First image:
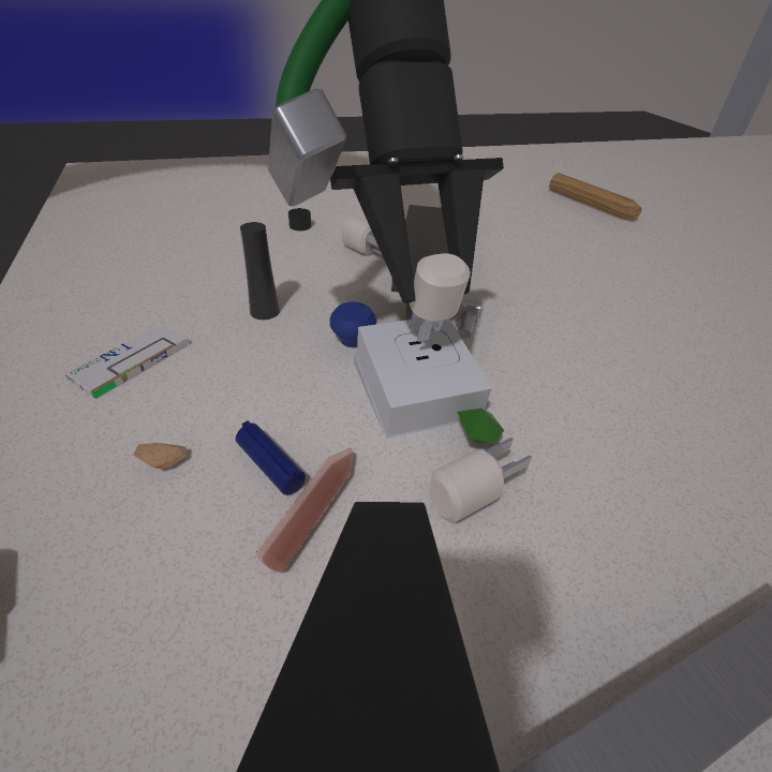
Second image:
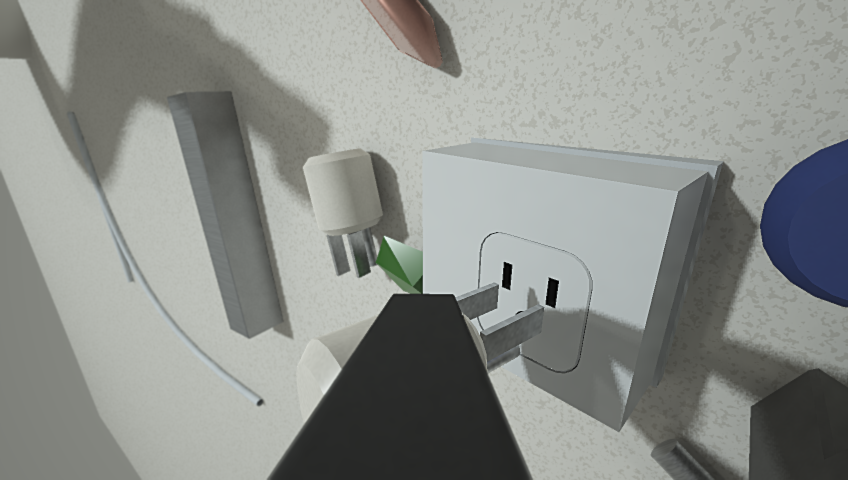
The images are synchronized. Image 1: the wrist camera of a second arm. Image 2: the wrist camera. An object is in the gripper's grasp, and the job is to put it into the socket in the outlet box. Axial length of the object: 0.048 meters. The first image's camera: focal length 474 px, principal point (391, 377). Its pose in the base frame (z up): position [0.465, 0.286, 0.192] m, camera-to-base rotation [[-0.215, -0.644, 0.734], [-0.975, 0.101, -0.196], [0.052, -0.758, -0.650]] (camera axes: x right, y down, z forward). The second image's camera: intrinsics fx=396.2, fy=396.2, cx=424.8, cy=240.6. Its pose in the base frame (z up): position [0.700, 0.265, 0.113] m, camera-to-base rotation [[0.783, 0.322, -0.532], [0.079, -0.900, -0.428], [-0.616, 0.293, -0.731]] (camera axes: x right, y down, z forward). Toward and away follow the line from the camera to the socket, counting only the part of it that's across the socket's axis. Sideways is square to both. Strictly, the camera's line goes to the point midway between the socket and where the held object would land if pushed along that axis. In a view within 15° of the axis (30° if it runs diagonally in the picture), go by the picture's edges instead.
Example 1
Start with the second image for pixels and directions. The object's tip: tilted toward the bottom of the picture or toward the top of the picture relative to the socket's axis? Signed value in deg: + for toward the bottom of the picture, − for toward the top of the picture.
7.1
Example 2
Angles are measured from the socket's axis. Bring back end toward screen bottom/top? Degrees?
Toward screen bottom, 7.1°
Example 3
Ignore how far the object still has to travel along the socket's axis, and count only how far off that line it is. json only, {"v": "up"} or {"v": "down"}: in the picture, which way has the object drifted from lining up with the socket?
{"v": "down"}
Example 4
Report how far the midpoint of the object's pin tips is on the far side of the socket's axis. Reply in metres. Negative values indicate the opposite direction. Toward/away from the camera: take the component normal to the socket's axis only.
-0.0025
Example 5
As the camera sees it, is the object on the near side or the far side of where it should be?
the near side
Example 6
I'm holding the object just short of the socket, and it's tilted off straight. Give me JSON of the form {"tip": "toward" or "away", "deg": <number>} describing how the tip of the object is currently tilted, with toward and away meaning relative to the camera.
{"tip": "toward", "deg": 4.6}
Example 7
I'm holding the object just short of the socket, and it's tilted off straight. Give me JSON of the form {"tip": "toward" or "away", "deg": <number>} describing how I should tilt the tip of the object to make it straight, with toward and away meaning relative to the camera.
{"tip": "away", "deg": 4.6}
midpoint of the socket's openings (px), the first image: (427, 349)
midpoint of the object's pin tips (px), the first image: (427, 330)
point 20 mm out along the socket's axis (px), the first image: (432, 322)
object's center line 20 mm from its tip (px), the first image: (433, 305)
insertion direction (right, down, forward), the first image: [-0.09, 0.68, 0.72]
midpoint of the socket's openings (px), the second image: (526, 302)
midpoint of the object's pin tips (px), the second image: (515, 325)
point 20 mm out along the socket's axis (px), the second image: (478, 335)
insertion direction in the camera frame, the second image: [0.70, -0.27, 0.66]
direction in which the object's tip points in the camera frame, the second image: [0.80, -0.21, 0.57]
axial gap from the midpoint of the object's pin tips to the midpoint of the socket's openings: 0.0112 m
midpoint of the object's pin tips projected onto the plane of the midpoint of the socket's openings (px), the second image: (540, 307)
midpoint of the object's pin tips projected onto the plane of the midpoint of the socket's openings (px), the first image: (424, 344)
